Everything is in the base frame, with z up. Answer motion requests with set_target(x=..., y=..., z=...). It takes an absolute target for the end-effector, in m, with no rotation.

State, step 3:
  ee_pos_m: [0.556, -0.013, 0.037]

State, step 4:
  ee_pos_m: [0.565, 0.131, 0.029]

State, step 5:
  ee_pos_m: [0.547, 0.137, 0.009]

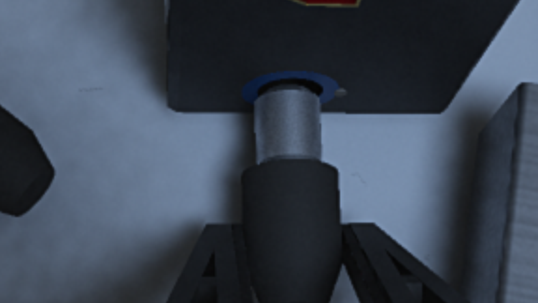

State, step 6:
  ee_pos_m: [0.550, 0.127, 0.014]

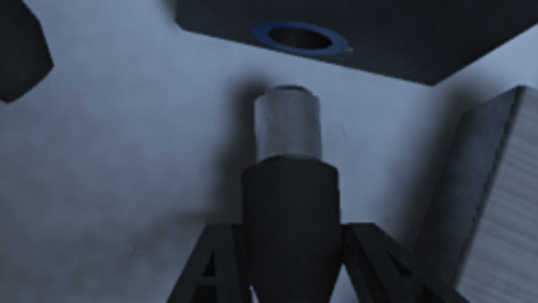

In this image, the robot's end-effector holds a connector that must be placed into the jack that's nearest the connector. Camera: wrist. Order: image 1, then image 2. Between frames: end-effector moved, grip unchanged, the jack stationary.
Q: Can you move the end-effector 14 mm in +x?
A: set_target(x=0.564, y=0.127, z=0.014)
